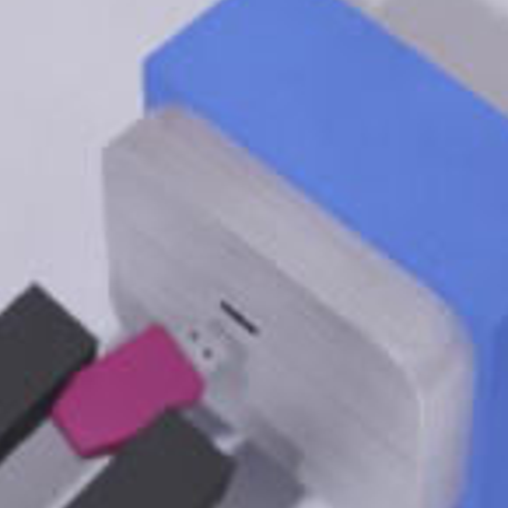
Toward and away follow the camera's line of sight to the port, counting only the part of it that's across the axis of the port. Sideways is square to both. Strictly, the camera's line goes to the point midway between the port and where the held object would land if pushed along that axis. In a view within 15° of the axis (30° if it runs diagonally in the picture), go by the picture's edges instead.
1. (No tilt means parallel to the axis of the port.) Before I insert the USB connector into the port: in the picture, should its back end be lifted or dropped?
Dropped
